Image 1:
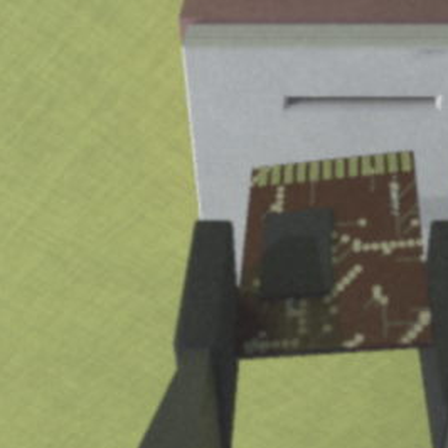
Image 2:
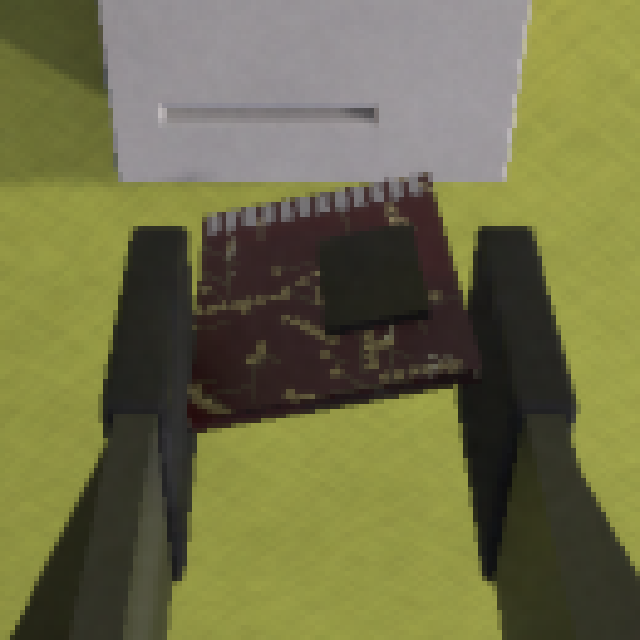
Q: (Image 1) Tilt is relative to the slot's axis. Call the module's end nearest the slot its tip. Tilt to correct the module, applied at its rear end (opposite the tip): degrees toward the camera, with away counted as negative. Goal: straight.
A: 10°

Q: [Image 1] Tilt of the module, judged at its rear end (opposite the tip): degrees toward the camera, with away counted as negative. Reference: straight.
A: -10°

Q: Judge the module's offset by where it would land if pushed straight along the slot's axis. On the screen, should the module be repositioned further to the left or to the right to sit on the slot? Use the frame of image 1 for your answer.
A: It should be repositioned further to the right.

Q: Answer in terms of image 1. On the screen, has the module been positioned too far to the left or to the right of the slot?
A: It has been positioned too far to the left.

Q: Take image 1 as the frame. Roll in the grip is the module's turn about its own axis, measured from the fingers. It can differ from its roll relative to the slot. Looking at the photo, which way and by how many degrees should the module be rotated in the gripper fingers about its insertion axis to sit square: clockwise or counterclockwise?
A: clockwise, 11°

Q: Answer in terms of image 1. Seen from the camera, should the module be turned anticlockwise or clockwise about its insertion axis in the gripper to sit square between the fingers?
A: Clockwise

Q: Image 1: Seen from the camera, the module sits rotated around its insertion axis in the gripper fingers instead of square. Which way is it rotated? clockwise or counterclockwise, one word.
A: counterclockwise

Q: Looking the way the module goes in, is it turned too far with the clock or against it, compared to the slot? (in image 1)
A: Against it

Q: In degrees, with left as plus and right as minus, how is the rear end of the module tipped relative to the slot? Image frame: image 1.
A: +3°

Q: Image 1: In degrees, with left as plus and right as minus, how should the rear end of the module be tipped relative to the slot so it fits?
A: -3°
